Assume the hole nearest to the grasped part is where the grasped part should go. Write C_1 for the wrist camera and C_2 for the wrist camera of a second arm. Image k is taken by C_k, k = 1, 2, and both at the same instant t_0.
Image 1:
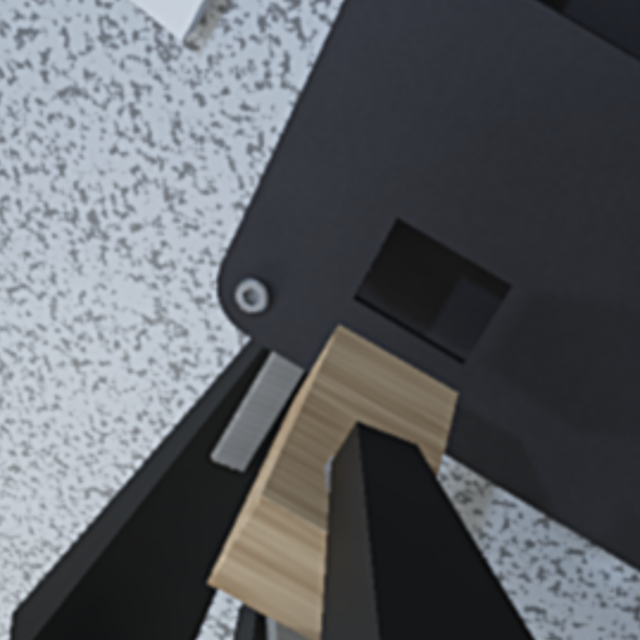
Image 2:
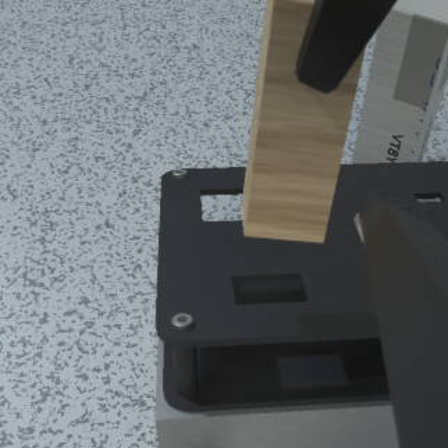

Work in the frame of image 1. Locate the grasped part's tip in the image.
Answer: (374, 396)
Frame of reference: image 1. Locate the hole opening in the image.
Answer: (430, 292)
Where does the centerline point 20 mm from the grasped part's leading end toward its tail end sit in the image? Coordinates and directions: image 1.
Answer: (343, 483)
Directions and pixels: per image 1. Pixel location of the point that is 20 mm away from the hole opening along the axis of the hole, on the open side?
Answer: (390, 348)
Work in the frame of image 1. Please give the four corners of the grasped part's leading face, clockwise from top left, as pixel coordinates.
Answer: (339, 324), (457, 392), (408, 465), (294, 400)
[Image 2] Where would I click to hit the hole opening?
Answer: (269, 288)
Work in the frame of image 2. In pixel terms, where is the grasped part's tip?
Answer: (281, 226)
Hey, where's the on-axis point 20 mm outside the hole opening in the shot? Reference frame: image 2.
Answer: (271, 201)
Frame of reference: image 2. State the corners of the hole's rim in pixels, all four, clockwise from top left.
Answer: (231, 276), (300, 273), (309, 301), (235, 304)
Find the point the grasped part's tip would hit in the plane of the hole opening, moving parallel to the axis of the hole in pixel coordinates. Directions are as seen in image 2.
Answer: (277, 305)
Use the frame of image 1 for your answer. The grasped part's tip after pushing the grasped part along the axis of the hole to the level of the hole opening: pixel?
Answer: (411, 343)
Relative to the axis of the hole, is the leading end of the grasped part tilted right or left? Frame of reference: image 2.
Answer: left
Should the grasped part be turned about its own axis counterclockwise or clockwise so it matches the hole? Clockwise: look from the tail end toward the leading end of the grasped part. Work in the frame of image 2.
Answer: counterclockwise
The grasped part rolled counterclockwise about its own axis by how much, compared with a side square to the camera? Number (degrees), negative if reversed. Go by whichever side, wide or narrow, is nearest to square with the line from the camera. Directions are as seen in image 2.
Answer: 10
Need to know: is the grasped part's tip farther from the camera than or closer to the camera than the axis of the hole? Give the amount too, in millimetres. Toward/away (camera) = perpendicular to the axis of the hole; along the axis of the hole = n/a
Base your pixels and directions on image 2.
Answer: 6.5 mm closer
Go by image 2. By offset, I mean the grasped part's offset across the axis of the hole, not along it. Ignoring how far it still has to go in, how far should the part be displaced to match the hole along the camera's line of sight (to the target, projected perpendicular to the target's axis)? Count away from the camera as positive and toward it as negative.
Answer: +6.5 mm
